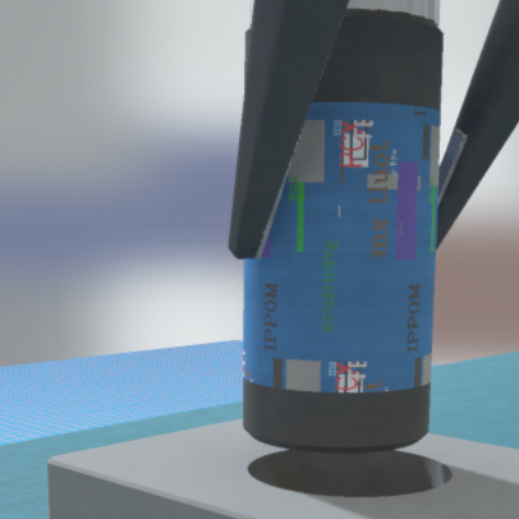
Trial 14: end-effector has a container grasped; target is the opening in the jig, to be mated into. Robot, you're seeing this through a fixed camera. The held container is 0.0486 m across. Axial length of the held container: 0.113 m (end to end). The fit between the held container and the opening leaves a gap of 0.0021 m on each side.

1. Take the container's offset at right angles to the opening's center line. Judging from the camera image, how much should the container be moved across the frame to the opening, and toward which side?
4 mm toward the right
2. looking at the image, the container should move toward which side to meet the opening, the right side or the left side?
the right side
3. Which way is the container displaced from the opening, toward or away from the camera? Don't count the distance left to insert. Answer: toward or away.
away
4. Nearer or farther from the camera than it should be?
farther
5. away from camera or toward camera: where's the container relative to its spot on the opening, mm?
away from camera, 5 mm
